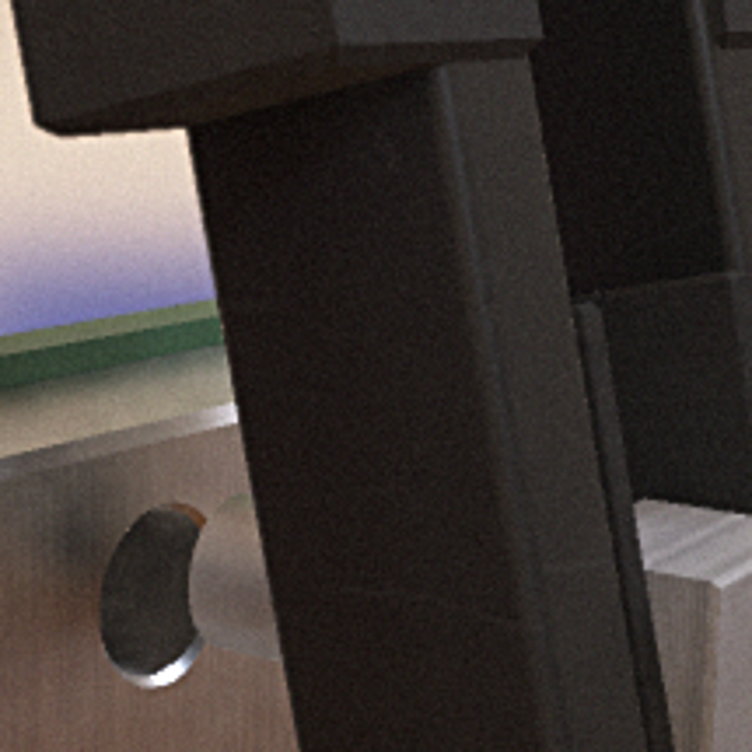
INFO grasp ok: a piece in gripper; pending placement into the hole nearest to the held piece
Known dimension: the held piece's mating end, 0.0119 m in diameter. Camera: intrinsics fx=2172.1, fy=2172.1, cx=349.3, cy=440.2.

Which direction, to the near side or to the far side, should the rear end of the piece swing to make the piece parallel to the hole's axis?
Near side

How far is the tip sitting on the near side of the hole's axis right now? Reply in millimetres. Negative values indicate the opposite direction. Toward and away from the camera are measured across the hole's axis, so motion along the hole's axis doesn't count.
1.2

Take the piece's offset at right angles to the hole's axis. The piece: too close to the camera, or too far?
Too close

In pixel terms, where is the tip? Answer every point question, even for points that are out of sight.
[236, 570]

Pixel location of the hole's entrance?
[163, 594]

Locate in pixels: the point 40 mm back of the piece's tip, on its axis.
[728, 670]

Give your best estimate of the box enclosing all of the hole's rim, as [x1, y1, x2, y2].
[105, 511, 217, 677]

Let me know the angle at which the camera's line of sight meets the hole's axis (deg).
51°

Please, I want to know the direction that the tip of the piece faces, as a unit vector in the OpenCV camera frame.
[-0.84, -0.13, 0.53]

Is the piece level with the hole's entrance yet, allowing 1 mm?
No

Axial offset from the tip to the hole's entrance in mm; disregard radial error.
7.4 mm

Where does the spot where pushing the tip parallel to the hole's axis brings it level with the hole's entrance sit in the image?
[163, 554]
